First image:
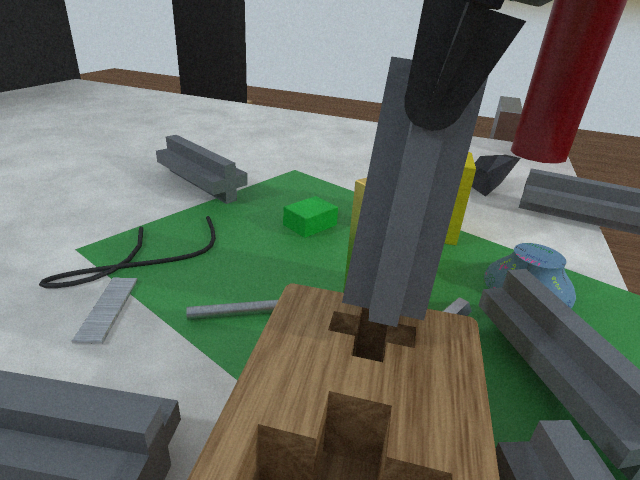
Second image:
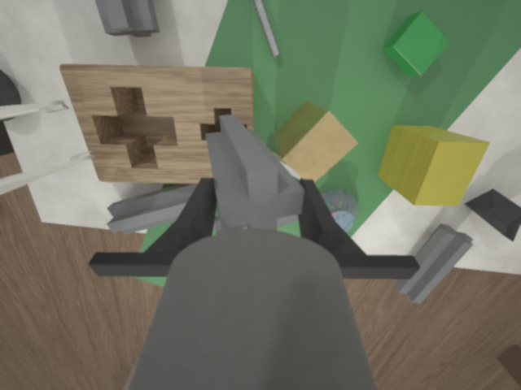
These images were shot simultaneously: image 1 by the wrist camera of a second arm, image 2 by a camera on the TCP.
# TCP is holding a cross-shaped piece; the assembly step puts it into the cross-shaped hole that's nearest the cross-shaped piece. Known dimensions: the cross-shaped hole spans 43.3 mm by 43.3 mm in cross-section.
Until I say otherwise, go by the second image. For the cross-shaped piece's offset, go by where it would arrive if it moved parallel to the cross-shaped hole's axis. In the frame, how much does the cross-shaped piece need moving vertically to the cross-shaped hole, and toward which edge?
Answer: 3.1 mm, toward the top edge
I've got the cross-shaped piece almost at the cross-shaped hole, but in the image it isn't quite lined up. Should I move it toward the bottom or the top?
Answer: top
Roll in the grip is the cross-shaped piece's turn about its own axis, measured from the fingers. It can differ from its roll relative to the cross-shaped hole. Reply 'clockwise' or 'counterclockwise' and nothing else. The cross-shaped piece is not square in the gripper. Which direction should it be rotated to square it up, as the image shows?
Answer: clockwise
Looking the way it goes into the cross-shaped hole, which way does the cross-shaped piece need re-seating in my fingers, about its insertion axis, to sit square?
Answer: Clockwise
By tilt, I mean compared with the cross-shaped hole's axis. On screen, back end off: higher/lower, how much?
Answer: Lower, 3°
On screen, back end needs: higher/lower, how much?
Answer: Higher, 3°
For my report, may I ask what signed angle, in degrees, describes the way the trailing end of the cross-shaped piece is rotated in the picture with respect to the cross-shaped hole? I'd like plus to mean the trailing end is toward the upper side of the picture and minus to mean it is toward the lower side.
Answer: -3°
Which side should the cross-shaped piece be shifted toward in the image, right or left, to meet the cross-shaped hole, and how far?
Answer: Left, 6.5 mm
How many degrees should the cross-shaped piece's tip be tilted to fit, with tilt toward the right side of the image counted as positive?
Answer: 15°
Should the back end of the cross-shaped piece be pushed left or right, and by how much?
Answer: Left, 15°
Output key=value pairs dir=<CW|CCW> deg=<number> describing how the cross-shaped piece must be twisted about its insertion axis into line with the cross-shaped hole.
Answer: dir=CW deg=4
